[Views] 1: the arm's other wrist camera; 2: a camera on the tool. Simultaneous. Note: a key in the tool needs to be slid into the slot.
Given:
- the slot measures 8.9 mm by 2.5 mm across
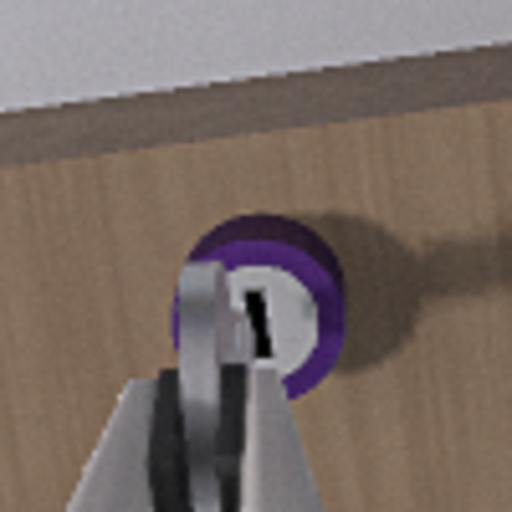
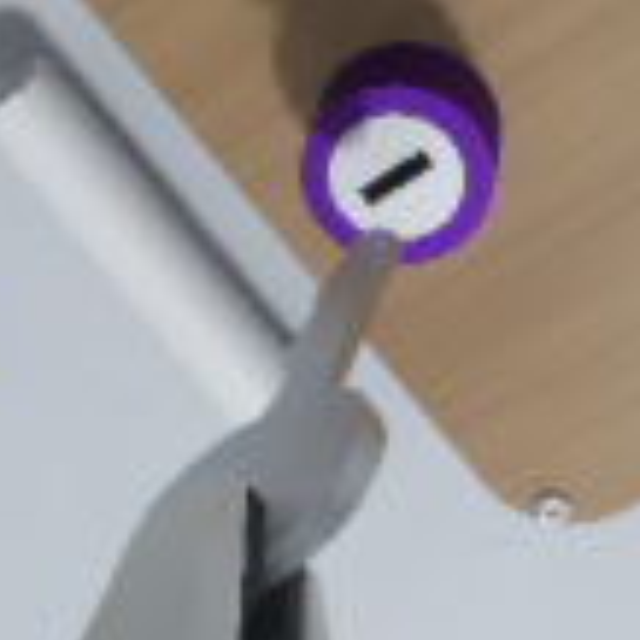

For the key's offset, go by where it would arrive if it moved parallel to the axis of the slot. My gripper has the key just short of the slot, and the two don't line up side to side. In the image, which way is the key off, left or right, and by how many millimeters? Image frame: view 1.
Left, 1.7 mm
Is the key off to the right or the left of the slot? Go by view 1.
It's off to the left.
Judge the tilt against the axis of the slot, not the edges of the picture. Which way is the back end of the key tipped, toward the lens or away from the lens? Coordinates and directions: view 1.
Toward the lens
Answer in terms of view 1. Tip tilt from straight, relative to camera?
8° away from the camera.
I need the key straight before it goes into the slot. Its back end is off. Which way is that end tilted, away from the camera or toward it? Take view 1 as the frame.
Toward the camera.
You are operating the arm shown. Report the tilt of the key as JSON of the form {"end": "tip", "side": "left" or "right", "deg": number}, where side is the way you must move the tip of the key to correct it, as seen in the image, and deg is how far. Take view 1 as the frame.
{"end": "tip", "side": "left", "deg": 2}
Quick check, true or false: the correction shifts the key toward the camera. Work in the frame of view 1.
False
